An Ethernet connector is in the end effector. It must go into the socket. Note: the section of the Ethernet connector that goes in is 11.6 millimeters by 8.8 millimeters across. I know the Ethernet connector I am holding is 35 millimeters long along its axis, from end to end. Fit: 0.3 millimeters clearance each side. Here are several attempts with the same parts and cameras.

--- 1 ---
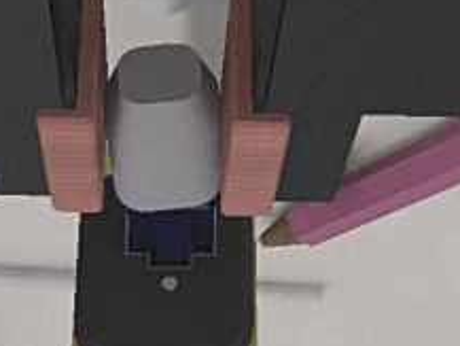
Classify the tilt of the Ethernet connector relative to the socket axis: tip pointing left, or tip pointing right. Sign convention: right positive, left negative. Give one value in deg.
2.5
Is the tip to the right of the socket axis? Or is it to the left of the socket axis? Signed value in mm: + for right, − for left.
0.2
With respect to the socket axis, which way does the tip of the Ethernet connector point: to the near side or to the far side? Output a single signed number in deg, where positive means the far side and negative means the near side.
-1.4
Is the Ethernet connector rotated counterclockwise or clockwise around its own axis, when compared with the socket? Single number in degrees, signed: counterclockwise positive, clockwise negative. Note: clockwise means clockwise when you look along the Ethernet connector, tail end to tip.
6.6
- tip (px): (171,228)
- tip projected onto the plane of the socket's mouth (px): (171,230)
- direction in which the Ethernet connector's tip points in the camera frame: [0.07, 0.41, 0.91]

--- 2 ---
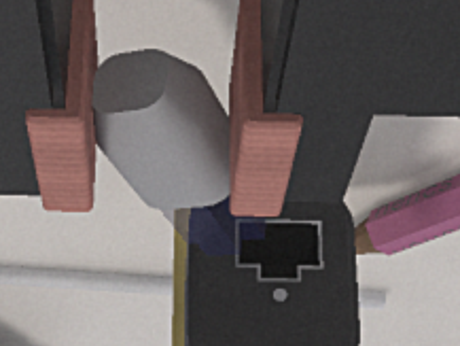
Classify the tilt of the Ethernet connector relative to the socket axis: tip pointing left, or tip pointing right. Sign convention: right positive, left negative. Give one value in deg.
22.4
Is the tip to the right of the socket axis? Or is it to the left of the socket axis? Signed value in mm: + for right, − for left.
-7.9
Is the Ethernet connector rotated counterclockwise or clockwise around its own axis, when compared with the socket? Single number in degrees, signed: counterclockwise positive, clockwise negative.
-5.7
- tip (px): (228,221)
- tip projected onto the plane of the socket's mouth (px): (223,249)
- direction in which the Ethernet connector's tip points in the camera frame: [0.39, 0.37, 0.84]

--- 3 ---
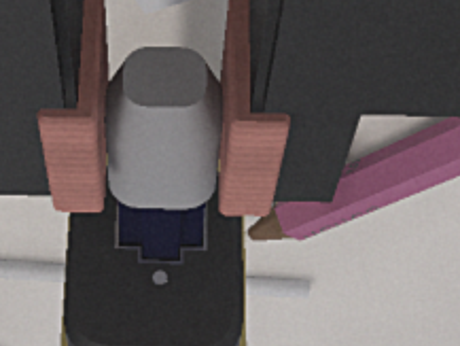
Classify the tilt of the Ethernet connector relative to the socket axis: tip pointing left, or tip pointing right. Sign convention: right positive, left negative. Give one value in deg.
0.0
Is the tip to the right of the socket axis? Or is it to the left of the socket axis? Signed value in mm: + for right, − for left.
0.0
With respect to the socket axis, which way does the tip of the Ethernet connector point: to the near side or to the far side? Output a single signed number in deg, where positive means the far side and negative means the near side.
0.0
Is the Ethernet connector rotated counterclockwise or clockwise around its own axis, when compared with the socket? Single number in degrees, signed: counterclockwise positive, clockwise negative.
0.0
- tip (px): (161,224)
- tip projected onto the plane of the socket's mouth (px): (161,224)
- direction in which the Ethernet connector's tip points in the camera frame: [0.01, 0.38, 0.92]

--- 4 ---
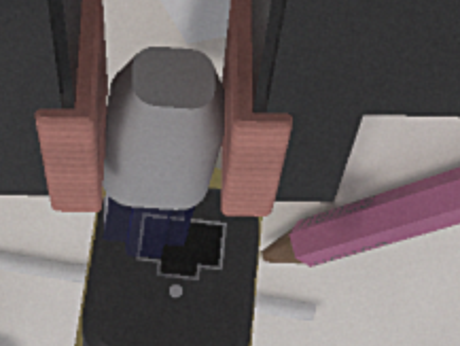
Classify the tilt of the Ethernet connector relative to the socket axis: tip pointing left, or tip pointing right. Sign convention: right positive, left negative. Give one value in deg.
-3.7
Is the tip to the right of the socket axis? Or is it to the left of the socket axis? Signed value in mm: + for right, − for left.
-5.9
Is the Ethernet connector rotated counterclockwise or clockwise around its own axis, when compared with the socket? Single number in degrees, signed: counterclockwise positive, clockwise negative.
5.2
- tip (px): (143,223)
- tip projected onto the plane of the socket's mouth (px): (142,250)
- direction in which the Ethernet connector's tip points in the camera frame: [-0.09, 0.38, 0.92]

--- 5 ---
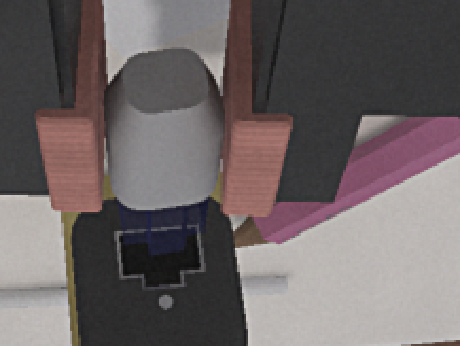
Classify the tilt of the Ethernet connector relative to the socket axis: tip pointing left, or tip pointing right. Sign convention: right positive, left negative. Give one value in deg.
-0.2
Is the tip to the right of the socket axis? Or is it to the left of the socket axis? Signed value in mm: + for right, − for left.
0.0
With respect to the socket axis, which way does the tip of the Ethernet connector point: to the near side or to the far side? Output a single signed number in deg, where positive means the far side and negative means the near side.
1.3
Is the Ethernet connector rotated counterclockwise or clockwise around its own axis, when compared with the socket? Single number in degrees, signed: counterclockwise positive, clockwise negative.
3.9
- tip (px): (160,219)
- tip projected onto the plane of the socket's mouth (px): (159,251)
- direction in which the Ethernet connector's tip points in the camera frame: [0.00, 0.35, 0.94]

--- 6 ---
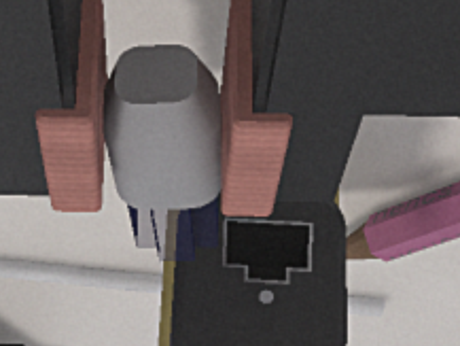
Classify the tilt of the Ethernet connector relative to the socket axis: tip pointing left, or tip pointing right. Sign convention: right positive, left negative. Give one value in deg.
5.7
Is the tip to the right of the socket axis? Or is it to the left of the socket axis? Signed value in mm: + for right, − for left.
-13.3
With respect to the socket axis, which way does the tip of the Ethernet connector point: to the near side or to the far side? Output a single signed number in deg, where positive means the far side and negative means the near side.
-1.0
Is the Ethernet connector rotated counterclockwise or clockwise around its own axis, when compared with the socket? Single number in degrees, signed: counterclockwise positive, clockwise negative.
2.4
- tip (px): (177,228)
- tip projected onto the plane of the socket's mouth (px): (176,241)
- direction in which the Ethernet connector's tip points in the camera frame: [0.10, 0.41, 0.91]

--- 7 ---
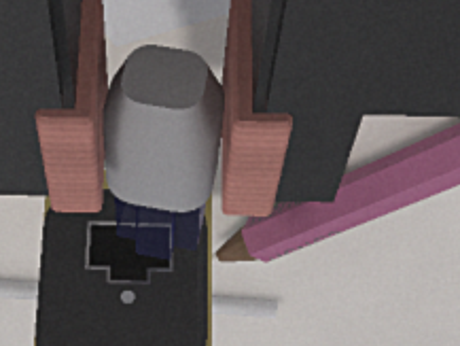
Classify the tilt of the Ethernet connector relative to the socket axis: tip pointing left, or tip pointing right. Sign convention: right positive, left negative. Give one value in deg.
1.2
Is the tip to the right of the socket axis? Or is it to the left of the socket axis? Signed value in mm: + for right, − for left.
4.5
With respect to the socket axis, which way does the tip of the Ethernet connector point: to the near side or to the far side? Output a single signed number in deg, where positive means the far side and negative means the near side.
1.1
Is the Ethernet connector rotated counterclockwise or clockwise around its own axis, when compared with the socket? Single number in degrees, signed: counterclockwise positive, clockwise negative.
-10.3
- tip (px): (161,224)
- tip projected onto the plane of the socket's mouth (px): (159,248)
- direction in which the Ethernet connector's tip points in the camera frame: [0.01, 0.38, 0.92]

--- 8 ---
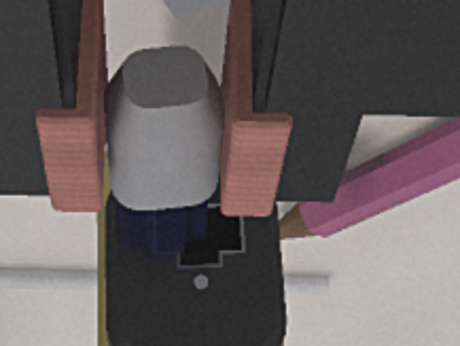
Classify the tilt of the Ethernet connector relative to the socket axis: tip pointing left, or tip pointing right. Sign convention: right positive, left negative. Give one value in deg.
0.0
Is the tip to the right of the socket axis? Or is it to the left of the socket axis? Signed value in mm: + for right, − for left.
-5.4
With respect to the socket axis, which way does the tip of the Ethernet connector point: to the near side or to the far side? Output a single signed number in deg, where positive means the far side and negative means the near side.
0.0
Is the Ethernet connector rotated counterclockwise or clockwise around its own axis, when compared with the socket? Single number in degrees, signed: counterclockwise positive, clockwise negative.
6.0
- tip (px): (161,224)
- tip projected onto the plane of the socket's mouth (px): (161,224)
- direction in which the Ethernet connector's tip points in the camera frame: [0.01, 0.38, 0.92]
